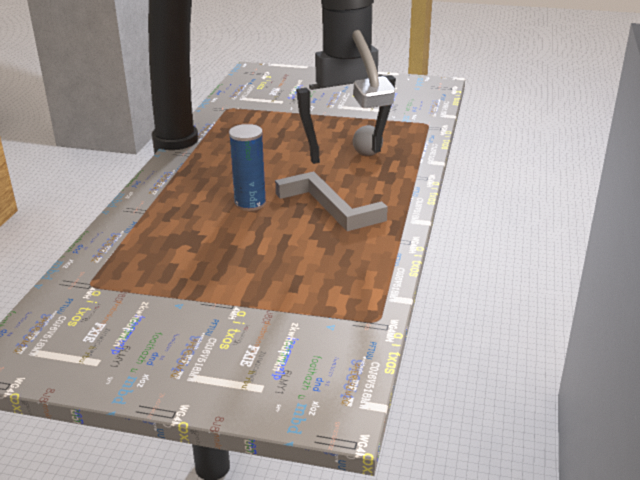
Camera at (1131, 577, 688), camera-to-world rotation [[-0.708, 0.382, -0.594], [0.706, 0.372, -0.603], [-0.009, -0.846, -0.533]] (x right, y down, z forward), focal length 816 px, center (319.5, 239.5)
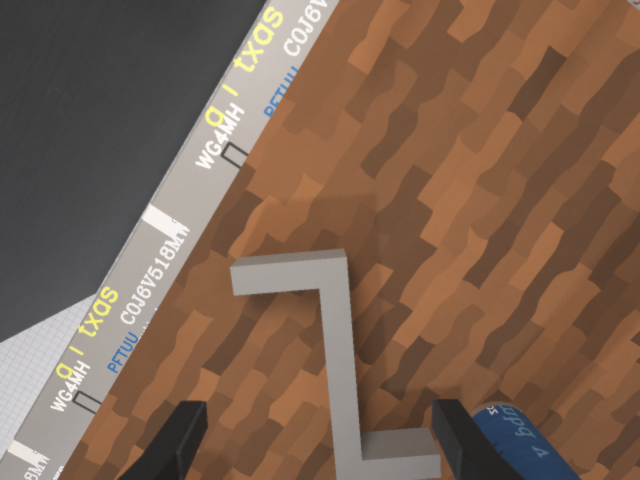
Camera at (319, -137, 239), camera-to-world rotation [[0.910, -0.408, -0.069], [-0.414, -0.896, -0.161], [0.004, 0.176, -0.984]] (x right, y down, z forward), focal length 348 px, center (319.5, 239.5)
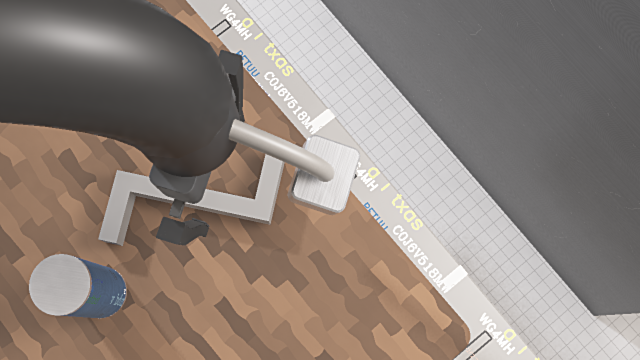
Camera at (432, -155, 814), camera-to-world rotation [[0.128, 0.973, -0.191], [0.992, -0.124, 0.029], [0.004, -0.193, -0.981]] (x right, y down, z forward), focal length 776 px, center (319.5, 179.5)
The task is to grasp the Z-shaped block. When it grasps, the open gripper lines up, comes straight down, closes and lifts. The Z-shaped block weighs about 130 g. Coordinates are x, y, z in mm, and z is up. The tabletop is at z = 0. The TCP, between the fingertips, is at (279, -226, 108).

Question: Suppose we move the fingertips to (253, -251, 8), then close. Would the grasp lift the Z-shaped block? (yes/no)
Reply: yes

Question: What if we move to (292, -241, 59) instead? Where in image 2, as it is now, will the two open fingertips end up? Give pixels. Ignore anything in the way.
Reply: (267, 369) and (434, 368)

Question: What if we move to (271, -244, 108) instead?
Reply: (209, 454) and (428, 453)

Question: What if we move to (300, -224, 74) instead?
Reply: (262, 350) and (446, 349)

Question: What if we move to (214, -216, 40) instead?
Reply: (140, 366) and (292, 365)

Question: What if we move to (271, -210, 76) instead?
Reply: (198, 351) and (383, 350)

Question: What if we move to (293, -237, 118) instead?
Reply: (243, 439) and (482, 437)

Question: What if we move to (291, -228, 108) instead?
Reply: (233, 406) and (458, 405)

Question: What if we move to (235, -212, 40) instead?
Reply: (168, 348) and (321, 347)
